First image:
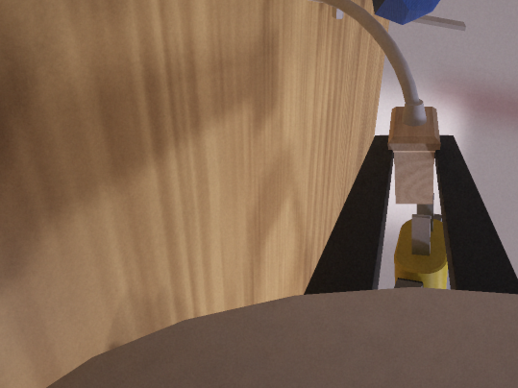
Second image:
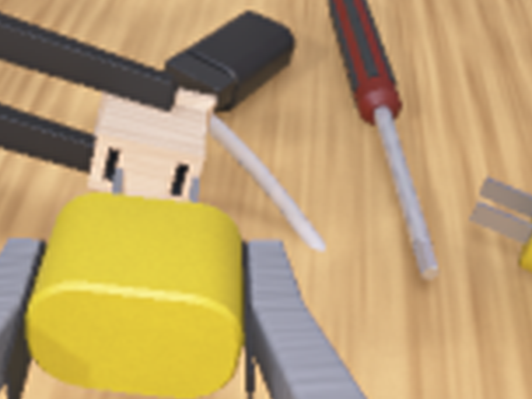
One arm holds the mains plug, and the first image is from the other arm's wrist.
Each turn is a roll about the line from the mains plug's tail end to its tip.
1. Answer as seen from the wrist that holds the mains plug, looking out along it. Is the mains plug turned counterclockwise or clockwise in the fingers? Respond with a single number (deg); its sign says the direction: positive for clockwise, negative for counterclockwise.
+6.5

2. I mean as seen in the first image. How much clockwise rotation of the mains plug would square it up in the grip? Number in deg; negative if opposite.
+6.5

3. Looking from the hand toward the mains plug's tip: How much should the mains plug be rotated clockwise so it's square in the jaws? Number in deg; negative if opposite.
-6.5

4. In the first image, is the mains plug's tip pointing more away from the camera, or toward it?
Toward
